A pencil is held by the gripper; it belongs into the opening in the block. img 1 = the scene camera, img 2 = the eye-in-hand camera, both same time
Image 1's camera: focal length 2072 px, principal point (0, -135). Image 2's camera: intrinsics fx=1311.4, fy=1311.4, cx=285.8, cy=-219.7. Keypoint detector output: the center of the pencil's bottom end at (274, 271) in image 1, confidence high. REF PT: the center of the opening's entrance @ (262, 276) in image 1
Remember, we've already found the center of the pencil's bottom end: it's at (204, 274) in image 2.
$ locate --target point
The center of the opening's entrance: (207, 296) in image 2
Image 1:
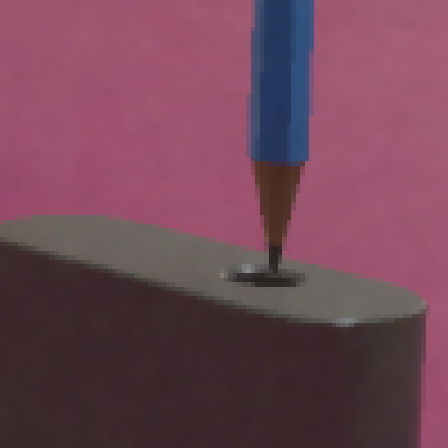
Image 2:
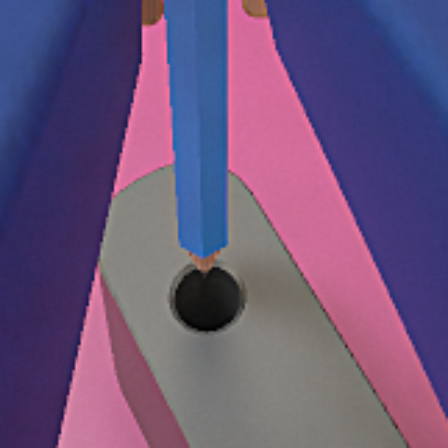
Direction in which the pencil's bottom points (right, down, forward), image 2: [-0.03, 0.69, 0.73]
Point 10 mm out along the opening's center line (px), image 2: (206, 266)
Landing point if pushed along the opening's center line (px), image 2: (205, 277)

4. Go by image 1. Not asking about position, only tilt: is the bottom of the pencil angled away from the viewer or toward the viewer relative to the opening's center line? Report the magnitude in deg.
Toward, 1°
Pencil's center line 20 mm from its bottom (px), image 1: (279, 116)

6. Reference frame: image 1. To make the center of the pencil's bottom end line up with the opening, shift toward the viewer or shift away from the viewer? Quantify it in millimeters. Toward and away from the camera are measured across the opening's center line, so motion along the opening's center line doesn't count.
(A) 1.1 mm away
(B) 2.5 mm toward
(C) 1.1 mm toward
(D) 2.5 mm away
D
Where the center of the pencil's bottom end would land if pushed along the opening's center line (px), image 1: (273, 281)
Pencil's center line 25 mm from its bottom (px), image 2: (202, 198)
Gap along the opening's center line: 1.3 mm

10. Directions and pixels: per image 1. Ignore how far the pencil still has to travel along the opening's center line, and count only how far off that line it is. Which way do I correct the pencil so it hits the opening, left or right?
left
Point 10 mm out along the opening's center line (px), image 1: (266, 199)
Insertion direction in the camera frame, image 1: [-0.04, 1.00, 0.03]
